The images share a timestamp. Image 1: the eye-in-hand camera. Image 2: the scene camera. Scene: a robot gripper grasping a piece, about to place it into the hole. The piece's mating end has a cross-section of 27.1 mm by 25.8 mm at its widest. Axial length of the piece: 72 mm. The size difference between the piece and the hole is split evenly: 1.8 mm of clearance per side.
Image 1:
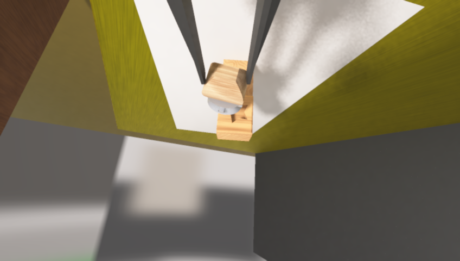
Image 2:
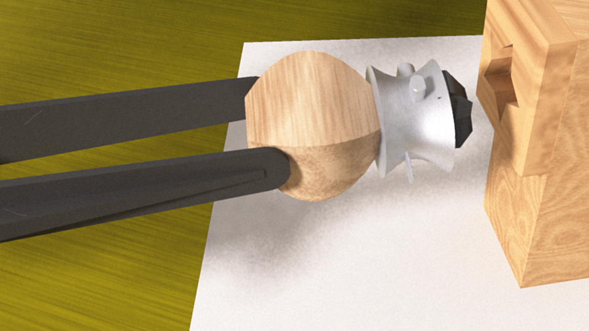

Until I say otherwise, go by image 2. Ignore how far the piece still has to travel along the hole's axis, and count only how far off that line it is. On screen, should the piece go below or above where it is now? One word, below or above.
above
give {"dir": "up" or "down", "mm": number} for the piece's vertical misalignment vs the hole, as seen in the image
{"dir": "down", "mm": 10.4}
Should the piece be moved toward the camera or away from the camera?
away from the camera
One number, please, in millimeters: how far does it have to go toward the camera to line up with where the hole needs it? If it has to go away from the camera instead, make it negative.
-12.9 mm
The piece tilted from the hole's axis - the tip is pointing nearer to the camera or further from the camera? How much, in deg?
nearer, 1°
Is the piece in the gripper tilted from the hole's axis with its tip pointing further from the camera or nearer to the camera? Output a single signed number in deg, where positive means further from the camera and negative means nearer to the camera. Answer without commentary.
-1
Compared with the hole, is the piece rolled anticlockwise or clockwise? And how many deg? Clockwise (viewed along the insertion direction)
clockwise, 10°
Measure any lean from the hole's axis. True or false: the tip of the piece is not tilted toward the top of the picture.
True
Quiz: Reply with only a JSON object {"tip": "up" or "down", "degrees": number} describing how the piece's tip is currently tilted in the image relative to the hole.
{"tip": "down", "degrees": 3}
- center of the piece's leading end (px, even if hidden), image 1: (224, 105)
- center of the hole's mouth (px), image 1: (236, 111)
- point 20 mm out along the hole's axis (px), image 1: (237, 105)
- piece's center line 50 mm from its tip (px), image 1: (226, 85)
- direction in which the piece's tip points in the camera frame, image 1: [-0.06, 0.28, 0.96]
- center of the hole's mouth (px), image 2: (500, 75)
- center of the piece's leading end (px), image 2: (467, 112)
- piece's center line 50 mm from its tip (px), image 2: (314, 125)
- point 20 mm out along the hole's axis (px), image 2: (443, 84)
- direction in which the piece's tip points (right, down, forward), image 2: [1.00, -0.09, 0.03]
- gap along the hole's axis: 17.0 mm
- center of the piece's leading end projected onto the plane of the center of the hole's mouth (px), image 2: (518, 104)
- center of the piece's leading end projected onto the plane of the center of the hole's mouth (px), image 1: (224, 110)
